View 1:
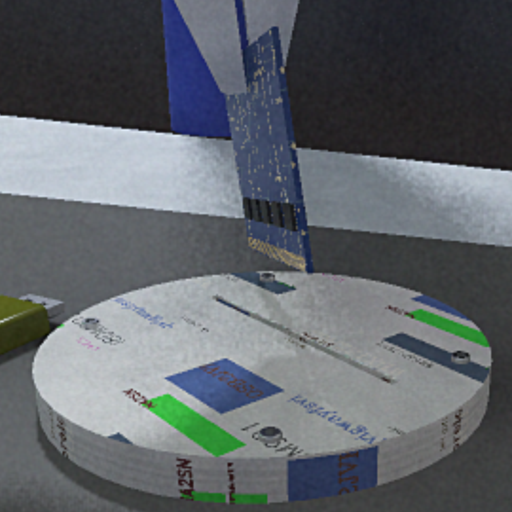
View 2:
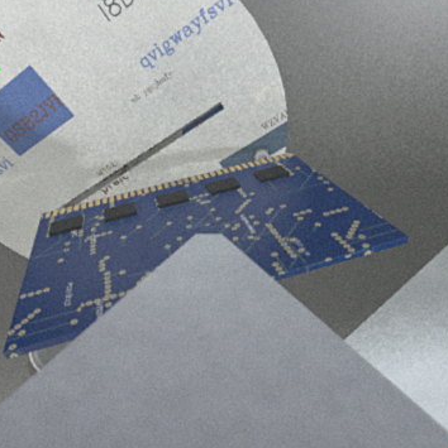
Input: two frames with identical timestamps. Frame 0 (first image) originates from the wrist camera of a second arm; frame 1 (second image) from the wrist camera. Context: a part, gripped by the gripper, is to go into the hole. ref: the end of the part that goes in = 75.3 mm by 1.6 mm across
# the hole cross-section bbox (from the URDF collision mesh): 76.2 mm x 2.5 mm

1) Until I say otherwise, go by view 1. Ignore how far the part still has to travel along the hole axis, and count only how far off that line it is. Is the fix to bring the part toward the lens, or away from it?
Toward the lens, 15.6 mm.
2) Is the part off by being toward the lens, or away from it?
Away from the lens, 15.6 mm.
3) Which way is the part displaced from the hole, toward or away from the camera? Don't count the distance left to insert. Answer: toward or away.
away
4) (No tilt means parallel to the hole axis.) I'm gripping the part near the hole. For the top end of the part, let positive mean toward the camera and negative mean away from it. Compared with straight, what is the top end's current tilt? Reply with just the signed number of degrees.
-10.4
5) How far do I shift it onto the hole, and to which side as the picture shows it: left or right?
4.3 mm to the right
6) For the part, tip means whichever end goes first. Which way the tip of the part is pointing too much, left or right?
It points too much to the right.
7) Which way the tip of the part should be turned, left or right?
It should be turned to the left.
